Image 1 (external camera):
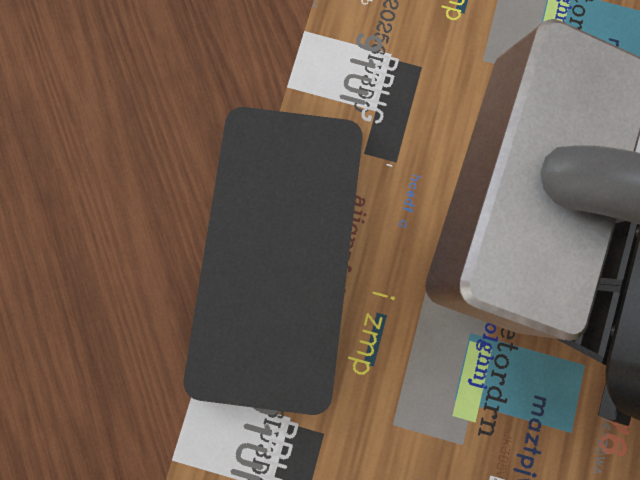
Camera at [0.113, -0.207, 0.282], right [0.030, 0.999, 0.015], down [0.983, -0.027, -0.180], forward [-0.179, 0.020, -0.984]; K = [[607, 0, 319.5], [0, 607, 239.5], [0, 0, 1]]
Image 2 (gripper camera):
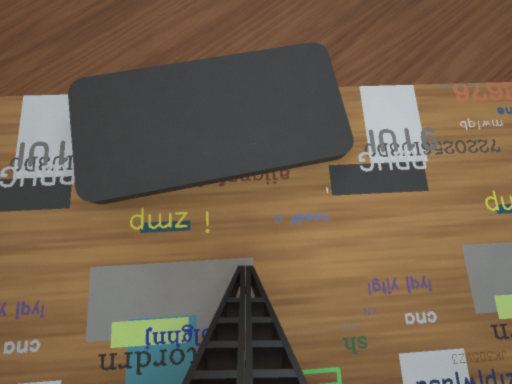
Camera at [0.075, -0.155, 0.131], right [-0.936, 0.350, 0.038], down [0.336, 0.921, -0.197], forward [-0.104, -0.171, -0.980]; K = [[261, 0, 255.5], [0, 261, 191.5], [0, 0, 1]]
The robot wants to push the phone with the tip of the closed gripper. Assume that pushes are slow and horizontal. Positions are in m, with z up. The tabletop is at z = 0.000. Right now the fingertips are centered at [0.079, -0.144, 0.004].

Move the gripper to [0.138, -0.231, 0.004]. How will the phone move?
It slides, and turns clockwise by about 20° (seen from above).

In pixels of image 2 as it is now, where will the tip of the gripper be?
[73, 144]
